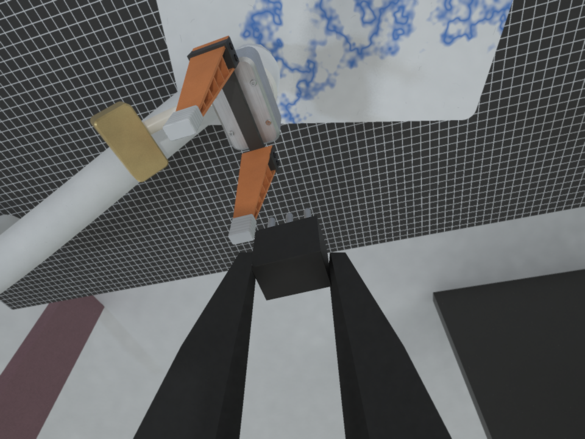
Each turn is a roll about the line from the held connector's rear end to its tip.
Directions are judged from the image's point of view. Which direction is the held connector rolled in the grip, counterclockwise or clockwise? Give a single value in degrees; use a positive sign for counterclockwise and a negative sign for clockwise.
17

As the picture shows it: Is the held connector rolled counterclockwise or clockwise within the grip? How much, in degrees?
17° counterclockwise

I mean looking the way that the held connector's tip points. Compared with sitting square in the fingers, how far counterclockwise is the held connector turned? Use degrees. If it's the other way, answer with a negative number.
17
